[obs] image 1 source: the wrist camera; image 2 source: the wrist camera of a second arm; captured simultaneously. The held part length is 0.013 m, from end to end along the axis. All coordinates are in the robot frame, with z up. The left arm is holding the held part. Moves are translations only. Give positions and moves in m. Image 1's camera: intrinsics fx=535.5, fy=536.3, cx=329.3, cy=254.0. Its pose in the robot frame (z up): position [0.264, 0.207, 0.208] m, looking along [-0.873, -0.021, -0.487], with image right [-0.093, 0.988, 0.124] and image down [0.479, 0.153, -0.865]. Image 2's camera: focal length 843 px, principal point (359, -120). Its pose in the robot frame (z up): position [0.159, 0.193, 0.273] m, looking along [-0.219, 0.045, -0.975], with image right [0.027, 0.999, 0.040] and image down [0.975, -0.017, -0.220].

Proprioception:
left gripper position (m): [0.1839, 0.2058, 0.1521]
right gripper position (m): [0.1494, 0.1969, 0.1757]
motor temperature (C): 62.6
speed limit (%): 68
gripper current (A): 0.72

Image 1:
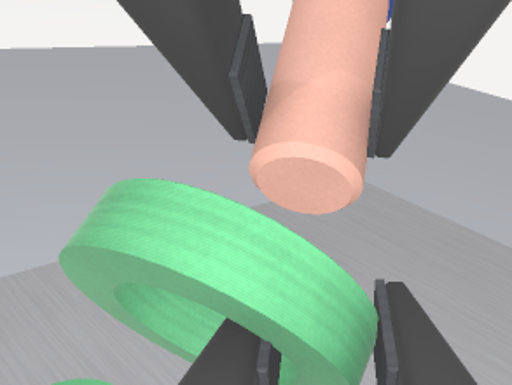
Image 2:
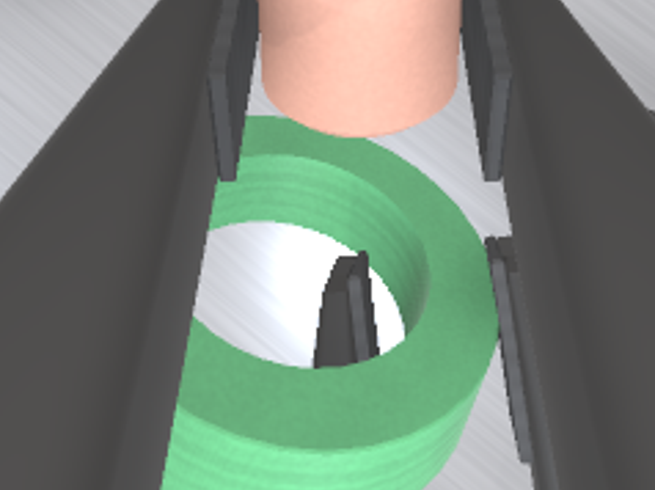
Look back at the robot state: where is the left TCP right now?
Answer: [0.1839, 0.2058, 0.1521]
